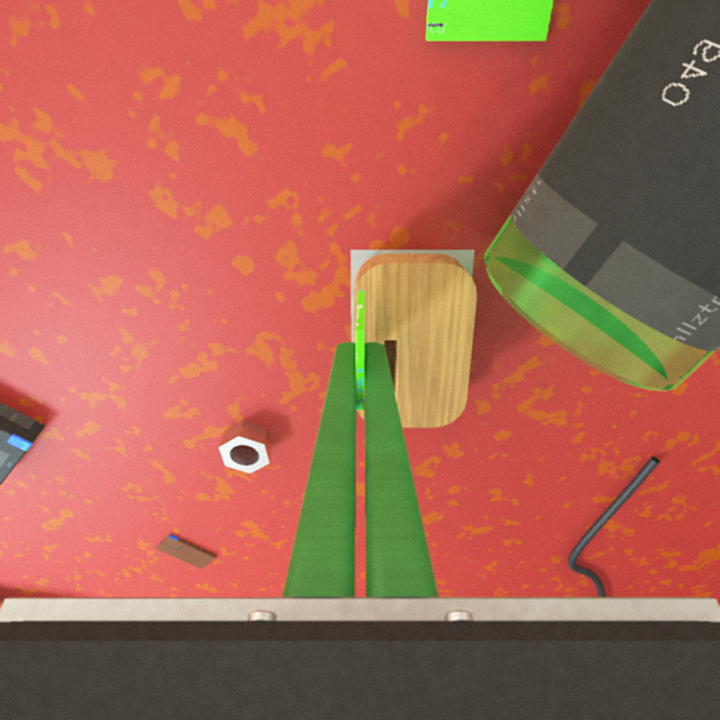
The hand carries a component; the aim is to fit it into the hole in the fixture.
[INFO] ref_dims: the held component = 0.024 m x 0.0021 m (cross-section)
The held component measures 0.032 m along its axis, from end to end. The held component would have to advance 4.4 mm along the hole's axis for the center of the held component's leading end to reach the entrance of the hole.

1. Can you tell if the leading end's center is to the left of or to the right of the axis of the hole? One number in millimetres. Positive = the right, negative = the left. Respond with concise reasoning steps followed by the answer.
Leading end at (361, 326), hole at (390, 375)
Gap along the axis ≈ 4.4 mm
Pushed straight in, it lands at (361, 321)
Its miss has a component of 24.6 px to the left
Scale that way ≈ 2.96 px/mm
Offset = 24.6 / 2.96 = 8.3 mm
So: -8.3

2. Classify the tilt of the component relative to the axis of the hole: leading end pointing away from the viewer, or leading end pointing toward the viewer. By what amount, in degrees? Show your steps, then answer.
Leading end at (361, 326)
30 mm back along its center line: (360, 368)
If it were straight, that would be at (361, 363)
The difference has a component of 4.9 px away from the viewer
At about 3.39 px/mm, that's 4.9 / 3.39 = 1.4 mm
Its tail end leans asin(1.4 / 30) = 3° that way, so its leading end points toward the viewer
So: toward, 3°

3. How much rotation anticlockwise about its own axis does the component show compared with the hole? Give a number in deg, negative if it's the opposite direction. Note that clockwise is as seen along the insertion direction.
0

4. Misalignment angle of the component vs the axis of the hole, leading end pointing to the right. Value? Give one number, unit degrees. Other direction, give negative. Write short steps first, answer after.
Leading end at (361, 326)
30 mm back along its center line: (360, 368)
If it were straight, that would be at (361, 363)
The difference has a component of 1.8 px to the left
At about 3.71 px/mm, that's 1.8 / 3.71 = 0.5 mm
Its tail end leans asin(0.5 / 30) = 1° that way, so its leading end points to the right
So: 1

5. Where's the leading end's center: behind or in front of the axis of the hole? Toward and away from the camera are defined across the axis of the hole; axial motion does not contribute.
in front

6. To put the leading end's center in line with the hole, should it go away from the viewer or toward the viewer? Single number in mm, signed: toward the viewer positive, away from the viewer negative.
-20.5
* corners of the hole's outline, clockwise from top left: (384, 340), (397, 340), (395, 409), (382, 409)
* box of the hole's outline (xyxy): [382, 340, 397, 409]
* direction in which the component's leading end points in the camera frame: [0.01, -0.46, 0.89]
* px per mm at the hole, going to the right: 2.9
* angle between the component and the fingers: 24°
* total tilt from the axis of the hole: 3°
